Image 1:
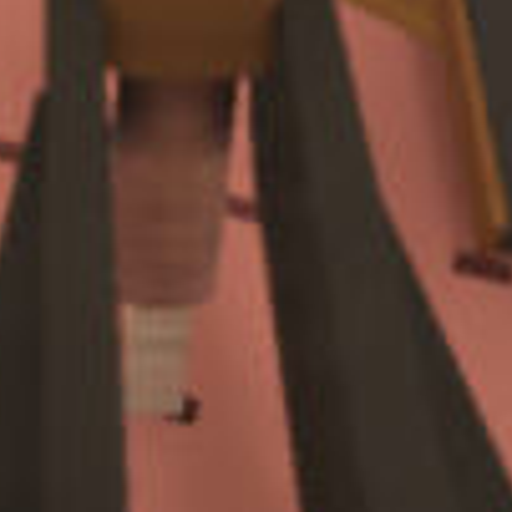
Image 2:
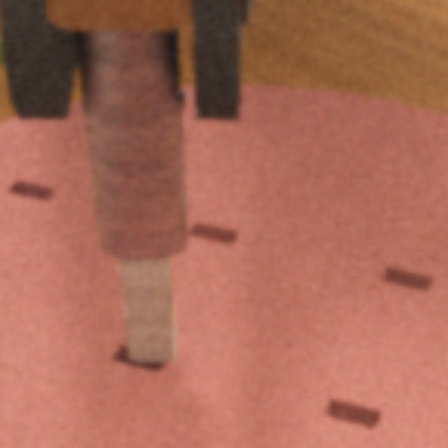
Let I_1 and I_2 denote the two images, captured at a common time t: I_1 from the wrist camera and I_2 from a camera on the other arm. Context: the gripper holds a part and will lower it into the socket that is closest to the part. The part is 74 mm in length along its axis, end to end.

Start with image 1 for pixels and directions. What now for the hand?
Tilt the part's top 4 deg nearer to the camera, pivoting on its bottom. Turn it 19 deg clockwise, as seen from its top. Move the part 1.1 mm to the right. Then slide it straight in.
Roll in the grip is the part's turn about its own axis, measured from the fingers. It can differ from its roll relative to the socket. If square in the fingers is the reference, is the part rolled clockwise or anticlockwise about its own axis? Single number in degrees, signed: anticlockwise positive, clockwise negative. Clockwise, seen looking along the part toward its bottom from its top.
0
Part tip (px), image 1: (150, 407)
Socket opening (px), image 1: (165, 404)
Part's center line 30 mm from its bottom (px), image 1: (175, 106)
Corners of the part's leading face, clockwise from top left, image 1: (120, 397), (179, 396), (181, 417), (121, 417)
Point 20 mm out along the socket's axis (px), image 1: (177, 232)
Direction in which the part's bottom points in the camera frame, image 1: [0.00, 0.74, 0.67]
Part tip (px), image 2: (153, 354)
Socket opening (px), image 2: (140, 358)
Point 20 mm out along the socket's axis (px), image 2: (130, 175)
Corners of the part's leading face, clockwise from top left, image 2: (130, 347), (176, 347), (176, 361), (128, 361)
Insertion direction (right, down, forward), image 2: [-0.03, 0.68, 0.73]
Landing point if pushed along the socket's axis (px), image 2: (153, 356)
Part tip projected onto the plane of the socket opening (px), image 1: (150, 408)
